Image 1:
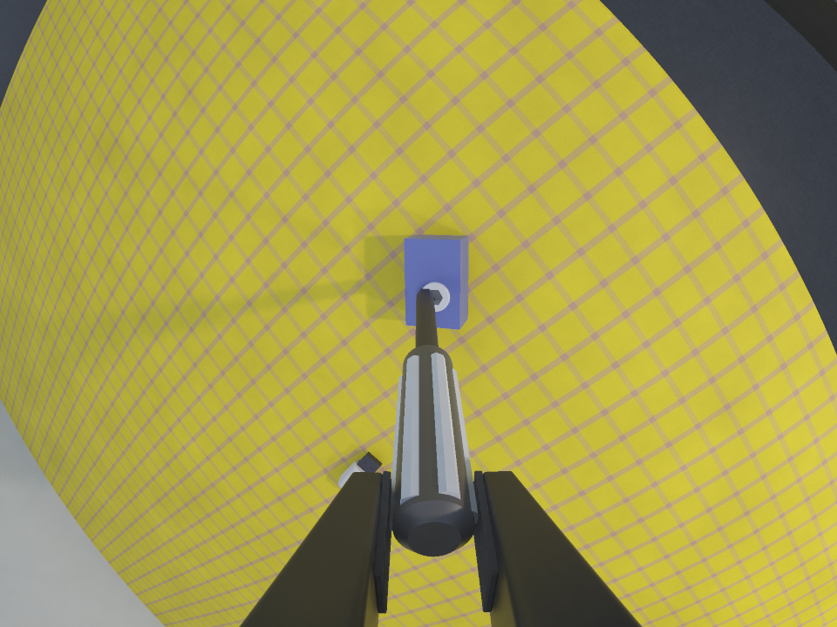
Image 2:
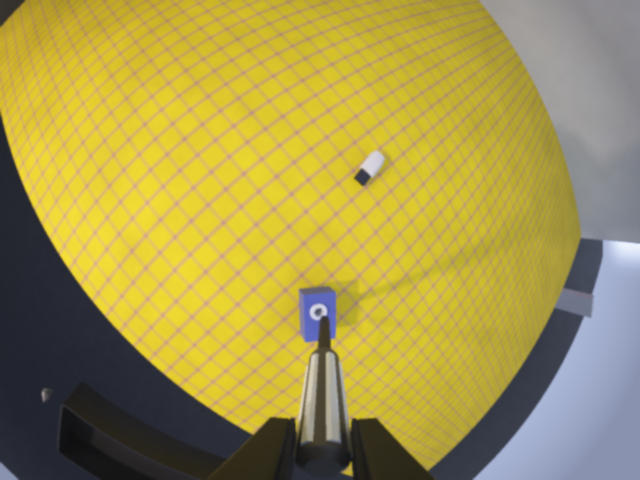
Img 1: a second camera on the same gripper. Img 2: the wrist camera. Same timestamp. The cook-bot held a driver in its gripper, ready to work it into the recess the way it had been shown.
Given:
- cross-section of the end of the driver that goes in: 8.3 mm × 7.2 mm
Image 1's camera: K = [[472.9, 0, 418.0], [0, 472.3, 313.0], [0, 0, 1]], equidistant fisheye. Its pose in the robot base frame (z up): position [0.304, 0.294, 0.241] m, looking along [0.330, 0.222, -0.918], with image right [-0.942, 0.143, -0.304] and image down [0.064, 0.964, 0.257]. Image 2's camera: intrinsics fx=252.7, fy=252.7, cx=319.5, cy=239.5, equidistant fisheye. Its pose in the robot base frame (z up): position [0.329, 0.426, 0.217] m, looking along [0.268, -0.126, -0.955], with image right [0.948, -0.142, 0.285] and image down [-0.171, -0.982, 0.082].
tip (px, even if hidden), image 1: (424, 295)
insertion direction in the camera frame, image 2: [-0.28, -0.08, 0.96]
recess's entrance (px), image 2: (318, 312)
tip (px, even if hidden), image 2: (324, 319)
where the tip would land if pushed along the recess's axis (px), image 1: (430, 291)
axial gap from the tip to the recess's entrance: 10 mm
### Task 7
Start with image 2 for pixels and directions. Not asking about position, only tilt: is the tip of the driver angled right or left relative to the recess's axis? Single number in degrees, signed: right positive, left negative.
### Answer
18
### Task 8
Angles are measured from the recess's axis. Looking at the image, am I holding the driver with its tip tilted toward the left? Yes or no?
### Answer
No
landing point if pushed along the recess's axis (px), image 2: (321, 315)
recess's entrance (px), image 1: (434, 297)
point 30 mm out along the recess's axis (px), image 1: (415, 312)
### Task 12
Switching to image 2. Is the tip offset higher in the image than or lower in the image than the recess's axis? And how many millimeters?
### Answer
lower, 3 mm
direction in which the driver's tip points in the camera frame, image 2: [0.02, 0.00, 1.00]
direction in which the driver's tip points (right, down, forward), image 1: [0.00, -0.35, 0.94]
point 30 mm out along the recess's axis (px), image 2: (330, 326)
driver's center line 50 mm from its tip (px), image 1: (426, 337)
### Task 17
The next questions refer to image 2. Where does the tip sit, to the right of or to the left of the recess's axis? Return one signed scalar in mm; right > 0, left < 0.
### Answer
2
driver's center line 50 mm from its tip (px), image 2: (324, 343)
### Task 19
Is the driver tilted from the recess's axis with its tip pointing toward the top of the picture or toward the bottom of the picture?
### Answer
down
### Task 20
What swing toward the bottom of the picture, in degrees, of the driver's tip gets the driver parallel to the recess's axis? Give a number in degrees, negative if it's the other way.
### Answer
-5
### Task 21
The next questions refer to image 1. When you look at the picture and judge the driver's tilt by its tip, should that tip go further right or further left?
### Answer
The tip should go further right.
